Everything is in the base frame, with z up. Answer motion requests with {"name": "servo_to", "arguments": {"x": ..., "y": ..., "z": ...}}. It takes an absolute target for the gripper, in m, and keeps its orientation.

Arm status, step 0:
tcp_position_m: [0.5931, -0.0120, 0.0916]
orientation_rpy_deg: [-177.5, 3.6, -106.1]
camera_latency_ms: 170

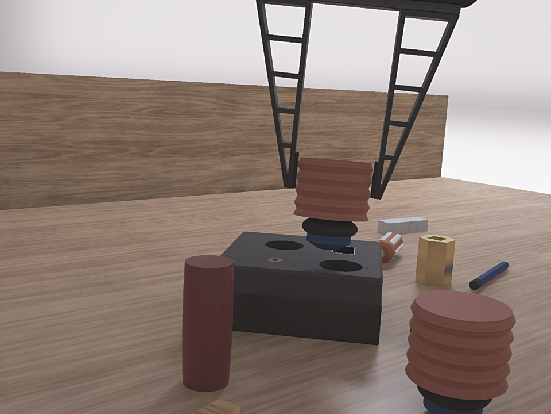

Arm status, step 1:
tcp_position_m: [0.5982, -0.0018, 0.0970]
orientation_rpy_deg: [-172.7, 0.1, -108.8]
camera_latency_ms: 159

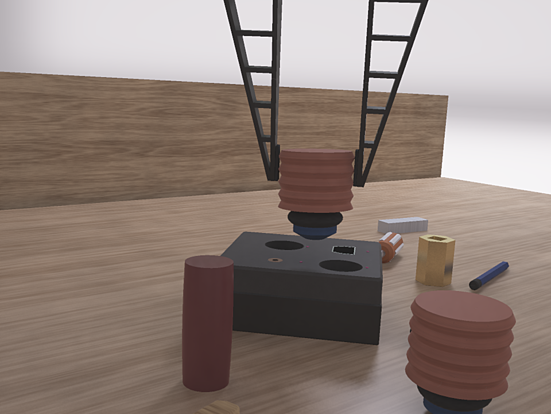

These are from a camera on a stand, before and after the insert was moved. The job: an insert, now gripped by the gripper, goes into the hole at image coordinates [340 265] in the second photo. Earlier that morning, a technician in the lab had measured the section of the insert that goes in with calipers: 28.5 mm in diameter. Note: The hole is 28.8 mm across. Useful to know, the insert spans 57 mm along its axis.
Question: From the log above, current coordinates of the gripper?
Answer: [0.5982, -0.0018, 0.0970]
